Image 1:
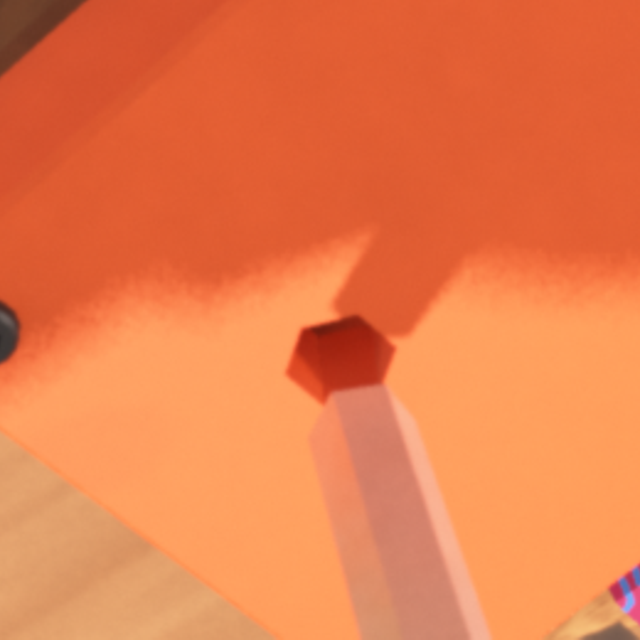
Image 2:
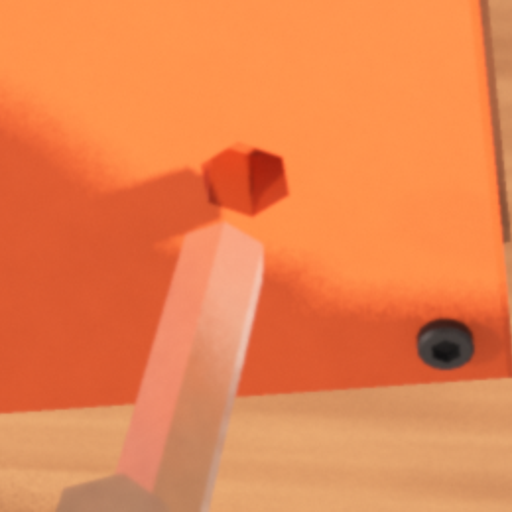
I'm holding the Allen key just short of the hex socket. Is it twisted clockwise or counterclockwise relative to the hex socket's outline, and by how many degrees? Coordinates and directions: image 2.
Clockwise, 10 degrees.
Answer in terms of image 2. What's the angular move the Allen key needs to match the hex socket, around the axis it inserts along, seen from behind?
10 degrees counterclockwise
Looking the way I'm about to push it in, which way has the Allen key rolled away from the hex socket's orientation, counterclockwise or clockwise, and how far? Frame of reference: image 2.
Clockwise, 10°.
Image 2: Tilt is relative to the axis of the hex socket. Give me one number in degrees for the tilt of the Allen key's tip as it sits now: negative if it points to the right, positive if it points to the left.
-7°
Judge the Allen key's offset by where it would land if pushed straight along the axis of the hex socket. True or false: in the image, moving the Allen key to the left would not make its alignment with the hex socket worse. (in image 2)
False
